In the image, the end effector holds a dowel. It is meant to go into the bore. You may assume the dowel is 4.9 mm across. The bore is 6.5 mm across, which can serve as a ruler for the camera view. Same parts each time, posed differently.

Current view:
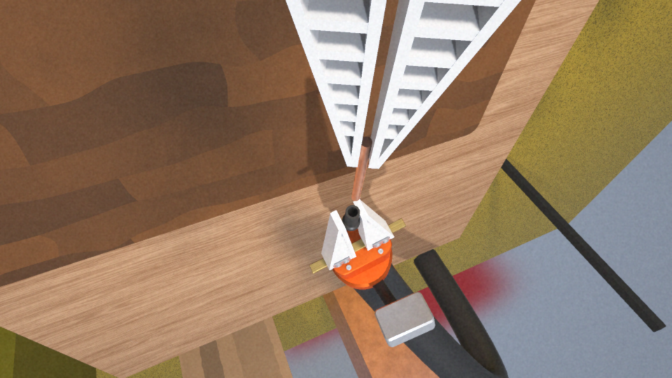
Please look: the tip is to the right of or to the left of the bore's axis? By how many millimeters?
0.0 mm
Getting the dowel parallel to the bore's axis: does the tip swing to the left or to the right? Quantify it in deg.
0°
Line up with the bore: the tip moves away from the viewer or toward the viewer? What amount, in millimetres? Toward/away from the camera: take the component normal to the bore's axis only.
0.0 mm
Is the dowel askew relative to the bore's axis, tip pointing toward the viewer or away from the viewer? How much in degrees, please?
0°
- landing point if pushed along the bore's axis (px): [352, 212]
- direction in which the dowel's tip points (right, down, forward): [-0.02, 0.37, 0.93]

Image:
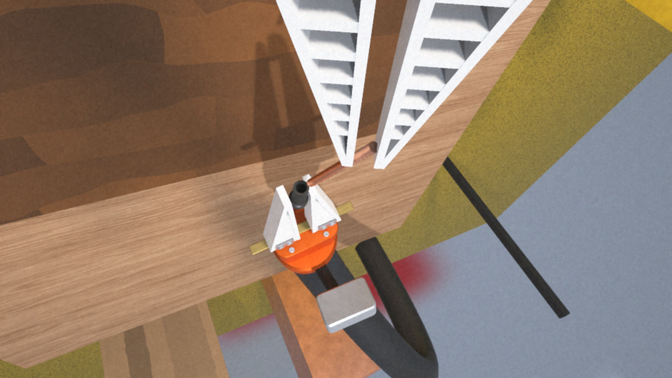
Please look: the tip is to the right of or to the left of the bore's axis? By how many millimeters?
right, 4.4 mm
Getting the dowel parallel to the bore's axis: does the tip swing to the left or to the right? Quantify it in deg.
right, 18°
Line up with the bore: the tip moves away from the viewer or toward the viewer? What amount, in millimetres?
toward, 1.2 mm
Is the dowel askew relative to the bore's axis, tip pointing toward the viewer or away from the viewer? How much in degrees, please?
away, 1°
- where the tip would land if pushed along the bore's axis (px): [309, 188]
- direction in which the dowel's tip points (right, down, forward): [-0.46, 0.21, 0.86]

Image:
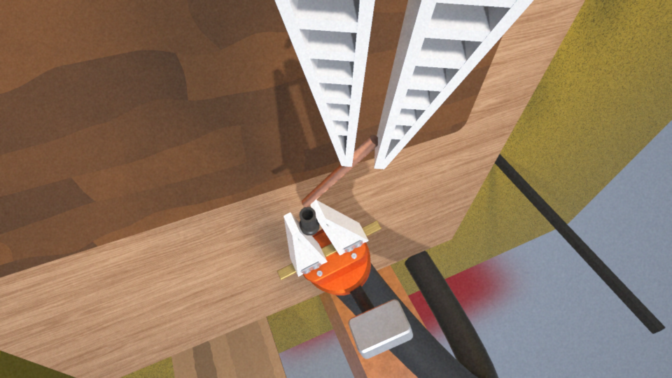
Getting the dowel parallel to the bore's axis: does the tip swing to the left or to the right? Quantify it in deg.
right, 30°
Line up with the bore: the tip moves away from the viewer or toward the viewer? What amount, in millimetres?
toward, 3.0 mm
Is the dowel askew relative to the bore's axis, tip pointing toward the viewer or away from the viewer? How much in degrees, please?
toward, 2°
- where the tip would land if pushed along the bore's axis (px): [306, 209]
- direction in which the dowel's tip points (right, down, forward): [-0.51, 0.43, 0.75]

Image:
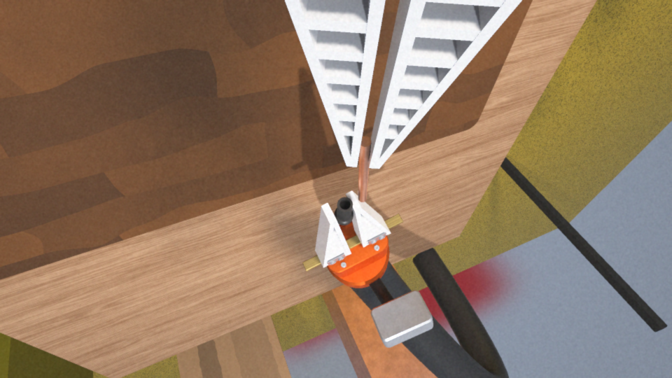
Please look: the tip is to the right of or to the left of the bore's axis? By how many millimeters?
right, 9.1 mm
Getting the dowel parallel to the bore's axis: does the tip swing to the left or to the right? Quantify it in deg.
left, 4°
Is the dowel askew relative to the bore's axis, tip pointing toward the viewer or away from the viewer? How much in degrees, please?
0°
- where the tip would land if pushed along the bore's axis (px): [360, 205]
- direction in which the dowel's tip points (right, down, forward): [0.05, 0.38, 0.92]

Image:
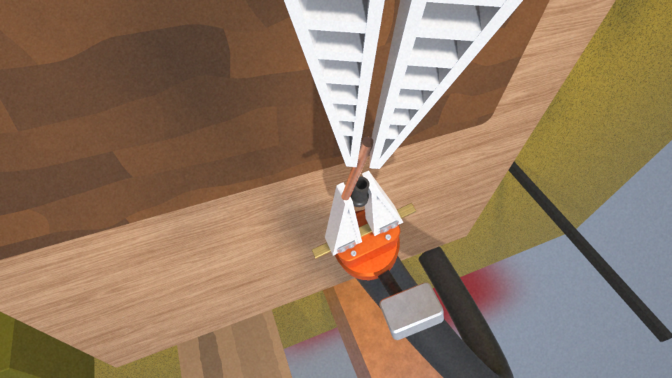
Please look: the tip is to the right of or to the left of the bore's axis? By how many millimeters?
left, 7.7 mm
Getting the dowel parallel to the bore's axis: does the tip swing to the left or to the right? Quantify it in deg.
right, 6°
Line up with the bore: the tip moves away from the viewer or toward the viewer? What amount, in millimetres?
away, 9.3 mm
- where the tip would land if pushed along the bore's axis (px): [345, 196]
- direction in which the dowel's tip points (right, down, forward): [-0.12, 0.36, 0.92]

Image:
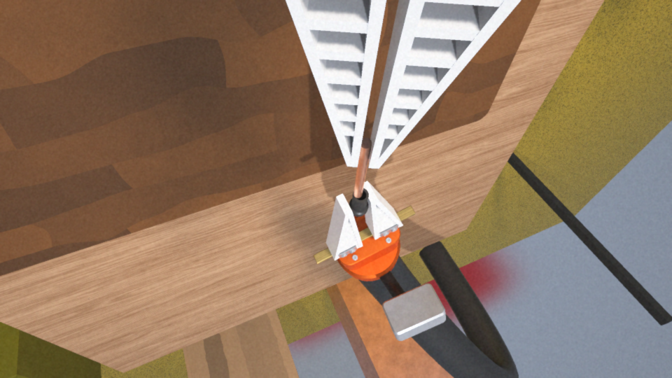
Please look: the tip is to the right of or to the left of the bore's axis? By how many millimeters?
left, 1.8 mm
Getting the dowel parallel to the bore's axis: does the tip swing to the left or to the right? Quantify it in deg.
left, 1°
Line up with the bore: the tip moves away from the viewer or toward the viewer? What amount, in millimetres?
away, 1.4 mm
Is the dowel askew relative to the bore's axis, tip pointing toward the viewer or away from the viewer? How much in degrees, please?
away, 2°
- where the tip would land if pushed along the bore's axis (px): [357, 196]
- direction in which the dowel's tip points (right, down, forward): [0.01, 0.33, 0.94]
